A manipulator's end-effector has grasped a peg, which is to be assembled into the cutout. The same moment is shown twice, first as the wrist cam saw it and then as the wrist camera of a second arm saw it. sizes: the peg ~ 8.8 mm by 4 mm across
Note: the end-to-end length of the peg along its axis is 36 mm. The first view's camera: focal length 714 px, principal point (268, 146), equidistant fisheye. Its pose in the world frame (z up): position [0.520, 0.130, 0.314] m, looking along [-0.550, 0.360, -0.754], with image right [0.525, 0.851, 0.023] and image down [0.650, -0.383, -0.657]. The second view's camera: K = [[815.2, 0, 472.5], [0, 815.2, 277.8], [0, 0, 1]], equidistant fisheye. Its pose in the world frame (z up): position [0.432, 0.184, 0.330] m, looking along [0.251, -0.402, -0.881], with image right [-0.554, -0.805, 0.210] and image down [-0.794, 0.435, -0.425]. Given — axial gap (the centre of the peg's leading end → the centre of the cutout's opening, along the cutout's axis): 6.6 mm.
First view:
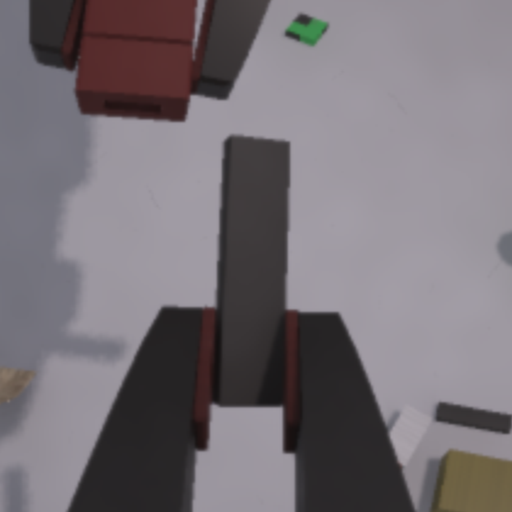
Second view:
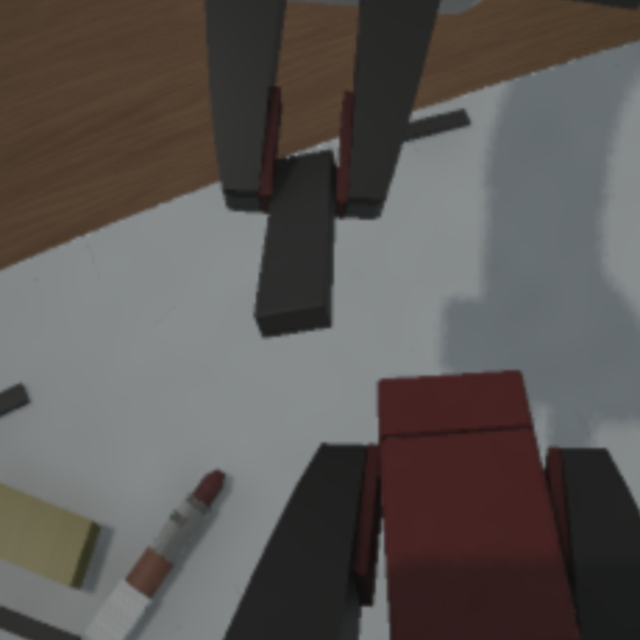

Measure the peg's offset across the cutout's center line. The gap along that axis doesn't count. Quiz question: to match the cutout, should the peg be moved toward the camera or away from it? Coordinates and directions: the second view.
Away from it
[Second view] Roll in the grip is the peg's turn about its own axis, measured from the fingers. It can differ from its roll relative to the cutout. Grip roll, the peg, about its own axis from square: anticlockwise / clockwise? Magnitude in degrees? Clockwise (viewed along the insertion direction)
Clockwise, 16 deg
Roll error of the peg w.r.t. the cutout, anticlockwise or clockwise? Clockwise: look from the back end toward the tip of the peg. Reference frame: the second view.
Clockwise
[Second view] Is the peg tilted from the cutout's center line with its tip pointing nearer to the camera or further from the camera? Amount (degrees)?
0 deg
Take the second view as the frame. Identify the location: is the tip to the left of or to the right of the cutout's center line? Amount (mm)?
Left, 18 mm
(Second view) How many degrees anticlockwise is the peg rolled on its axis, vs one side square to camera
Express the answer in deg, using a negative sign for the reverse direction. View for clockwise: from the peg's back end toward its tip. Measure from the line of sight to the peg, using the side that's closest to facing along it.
-19
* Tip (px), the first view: (256, 141)
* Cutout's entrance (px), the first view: (132, 106)
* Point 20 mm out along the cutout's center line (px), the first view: (121, 236)
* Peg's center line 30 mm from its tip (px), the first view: (248, 358)
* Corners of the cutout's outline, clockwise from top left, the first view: (102, 100), (161, 104), (161, 113), (104, 108)
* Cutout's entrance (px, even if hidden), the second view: (449, 409)
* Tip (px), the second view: (292, 322)
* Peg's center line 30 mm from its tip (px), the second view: (305, 186)
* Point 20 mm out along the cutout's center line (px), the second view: (436, 302)
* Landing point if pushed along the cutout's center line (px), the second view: (289, 361)
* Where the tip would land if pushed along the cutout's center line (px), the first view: (258, 96)
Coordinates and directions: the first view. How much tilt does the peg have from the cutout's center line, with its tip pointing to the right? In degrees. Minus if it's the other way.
0
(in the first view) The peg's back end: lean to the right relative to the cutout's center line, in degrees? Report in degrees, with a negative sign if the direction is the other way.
0
